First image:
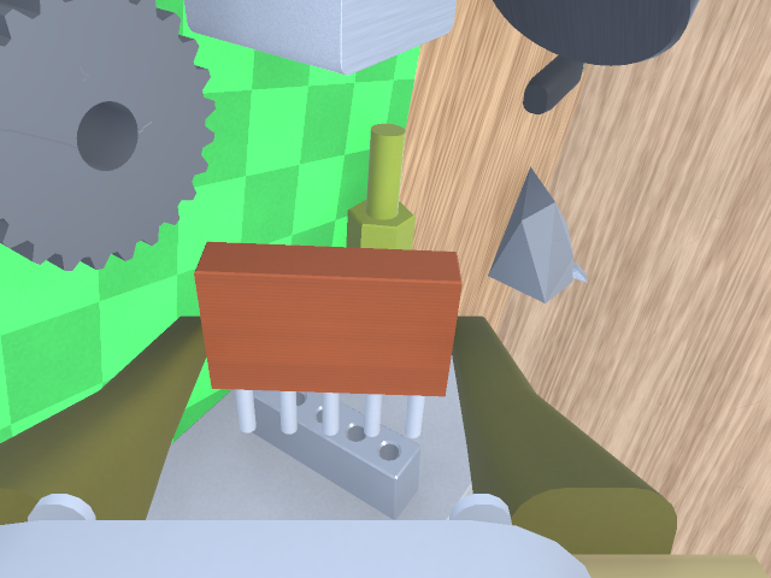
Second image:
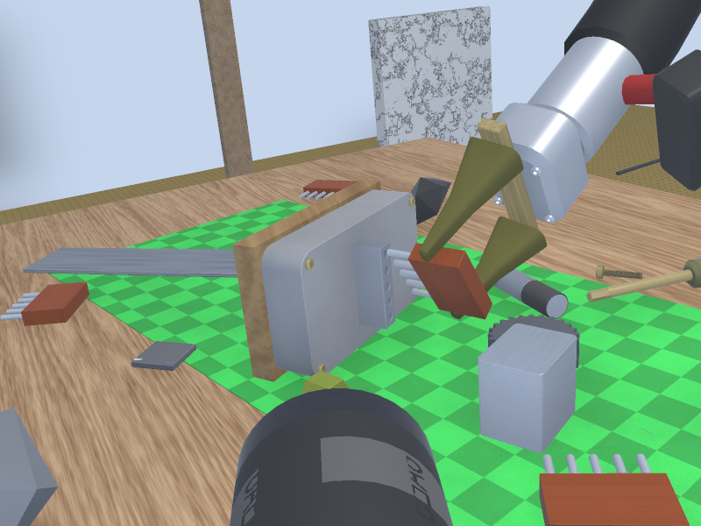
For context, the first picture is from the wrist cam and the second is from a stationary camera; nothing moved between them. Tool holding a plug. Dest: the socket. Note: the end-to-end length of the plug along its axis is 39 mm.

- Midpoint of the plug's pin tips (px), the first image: x=330, y=429
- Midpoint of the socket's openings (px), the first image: x=325, y=414
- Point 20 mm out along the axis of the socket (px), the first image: x=318, y=347
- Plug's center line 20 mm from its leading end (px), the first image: x=330, y=352
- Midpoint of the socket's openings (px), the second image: x=388, y=286
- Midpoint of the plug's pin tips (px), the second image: x=401, y=272
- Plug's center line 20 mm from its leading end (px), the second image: x=438, y=279
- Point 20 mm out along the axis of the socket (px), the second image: x=426, y=292
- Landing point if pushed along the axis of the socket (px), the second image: x=392, y=271
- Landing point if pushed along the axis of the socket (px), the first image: x=332, y=444
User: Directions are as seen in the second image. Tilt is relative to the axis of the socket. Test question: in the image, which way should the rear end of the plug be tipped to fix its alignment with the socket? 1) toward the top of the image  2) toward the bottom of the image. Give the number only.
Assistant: 1
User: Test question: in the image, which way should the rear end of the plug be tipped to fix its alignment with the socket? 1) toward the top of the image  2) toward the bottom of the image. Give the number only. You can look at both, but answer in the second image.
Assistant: 1
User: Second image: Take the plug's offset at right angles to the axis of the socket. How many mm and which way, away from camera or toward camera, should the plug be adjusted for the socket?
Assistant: 2.2 mm toward the camera.
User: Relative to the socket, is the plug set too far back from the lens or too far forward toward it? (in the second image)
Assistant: Too far back from the lens, 2.2 mm.
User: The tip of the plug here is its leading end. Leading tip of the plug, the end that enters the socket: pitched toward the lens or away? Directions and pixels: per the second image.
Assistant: Away
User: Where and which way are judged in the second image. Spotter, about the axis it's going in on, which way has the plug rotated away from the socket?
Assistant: Counterclockwise
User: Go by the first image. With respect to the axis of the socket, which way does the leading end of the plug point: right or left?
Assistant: Left
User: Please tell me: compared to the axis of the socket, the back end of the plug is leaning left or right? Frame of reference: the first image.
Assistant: Right
